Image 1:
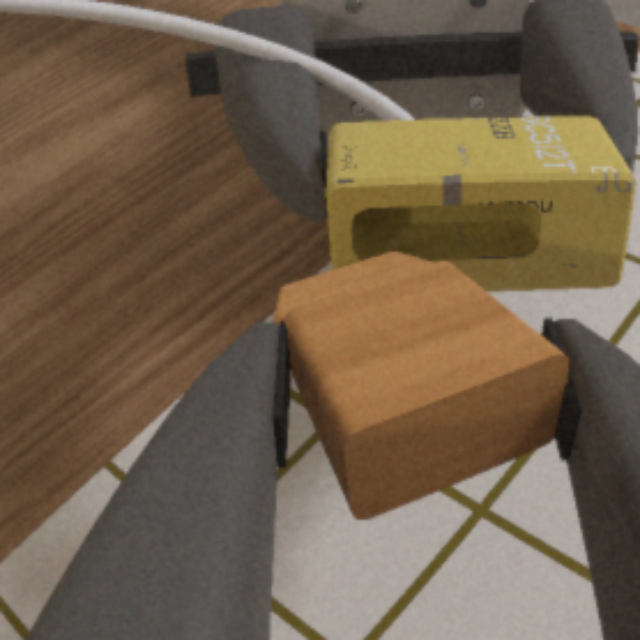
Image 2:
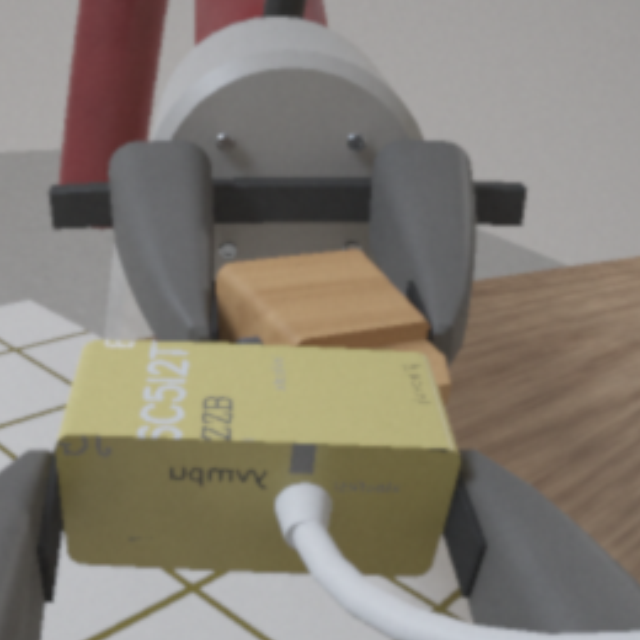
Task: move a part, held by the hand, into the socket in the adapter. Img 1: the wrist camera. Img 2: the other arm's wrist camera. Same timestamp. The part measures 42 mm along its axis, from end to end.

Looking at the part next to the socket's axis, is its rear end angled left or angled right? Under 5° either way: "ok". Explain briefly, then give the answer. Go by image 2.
Leading end at (398, 405)
30 mm back along its center line: (317, 321)
If it were straight, that would be at (376, 318)
The difference has a component of 58.6 px left
At about 5.06 px/mm, that's 58.6 / 5.06 = 11.6 mm
Its rear end leans asin(11.6 / 30) = 23° that way, so its leading end points right
Answer: Left
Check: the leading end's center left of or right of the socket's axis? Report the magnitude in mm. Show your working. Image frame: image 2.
Leading end at (398, 405), socket at (294, 401)
Gap along the axis ≈ 6.7 mm
Pushed straight in, it lands at (404, 428)
Its miss has a component of 103.7 px right
Scale that way ≈ 6.16 px/mm
Offset = 103.7 / 6.16 = 16.8 mm
Answer: 16.8 mm right
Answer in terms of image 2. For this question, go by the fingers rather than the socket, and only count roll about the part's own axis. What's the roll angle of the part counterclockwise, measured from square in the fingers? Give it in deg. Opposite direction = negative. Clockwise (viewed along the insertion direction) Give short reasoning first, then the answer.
Across its leading end, its midline runs from (343, 415) to (449, 395)
Square in the fingers, that would run from (343, 420) to (450, 390)
So it's rolled about 5° counterclockwise
Answer: 5
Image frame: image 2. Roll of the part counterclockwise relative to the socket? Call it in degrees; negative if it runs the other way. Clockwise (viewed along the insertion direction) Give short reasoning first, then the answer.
Across its leading end, its midline runs from (343, 415) to (449, 395)
Matched to the socket, that would run from (343, 417) to (450, 393)
So it's rolled about 2° counterclockwise
Answer: 2
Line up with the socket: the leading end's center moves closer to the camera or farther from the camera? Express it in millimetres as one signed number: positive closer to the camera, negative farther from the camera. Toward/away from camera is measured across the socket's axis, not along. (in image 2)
9.1
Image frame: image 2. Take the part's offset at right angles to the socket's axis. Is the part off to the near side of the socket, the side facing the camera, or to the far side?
far
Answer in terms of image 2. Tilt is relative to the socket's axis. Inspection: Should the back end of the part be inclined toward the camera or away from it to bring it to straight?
The back end should be inclined 6° away from the camera.
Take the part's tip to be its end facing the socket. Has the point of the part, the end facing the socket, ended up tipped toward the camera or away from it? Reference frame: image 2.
Away from it
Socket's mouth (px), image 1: (447, 233)
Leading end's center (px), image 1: (341, 280)
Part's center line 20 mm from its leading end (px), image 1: (392, 347)
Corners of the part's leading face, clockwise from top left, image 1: (278, 287), (397, 249), (399, 275), (283, 312)
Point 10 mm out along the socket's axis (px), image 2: (291, 367)
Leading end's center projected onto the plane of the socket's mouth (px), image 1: (341, 259)
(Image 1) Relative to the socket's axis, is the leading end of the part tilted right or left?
Left
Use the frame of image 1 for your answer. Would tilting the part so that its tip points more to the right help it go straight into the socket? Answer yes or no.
yes
